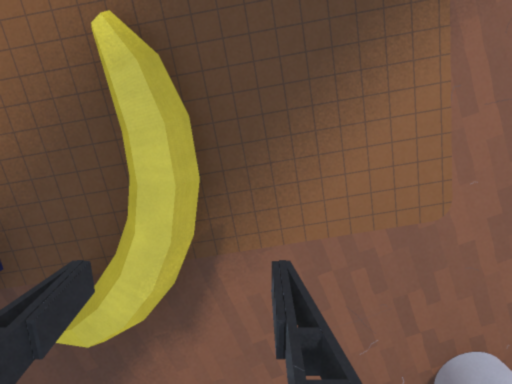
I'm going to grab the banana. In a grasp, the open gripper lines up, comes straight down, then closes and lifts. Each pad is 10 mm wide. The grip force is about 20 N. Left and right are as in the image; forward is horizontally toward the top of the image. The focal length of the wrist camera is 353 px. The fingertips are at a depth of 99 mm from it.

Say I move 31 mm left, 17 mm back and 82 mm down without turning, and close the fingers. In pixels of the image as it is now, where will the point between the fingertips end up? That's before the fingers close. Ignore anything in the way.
(155, 222)

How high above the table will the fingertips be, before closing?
11 mm

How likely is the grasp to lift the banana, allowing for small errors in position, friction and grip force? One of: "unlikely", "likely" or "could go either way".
likely

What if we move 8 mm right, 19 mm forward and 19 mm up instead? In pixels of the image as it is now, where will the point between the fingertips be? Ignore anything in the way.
(195, 245)

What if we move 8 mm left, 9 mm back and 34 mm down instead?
(180, 251)

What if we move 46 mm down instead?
(205, 217)

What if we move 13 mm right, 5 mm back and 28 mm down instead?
(234, 248)
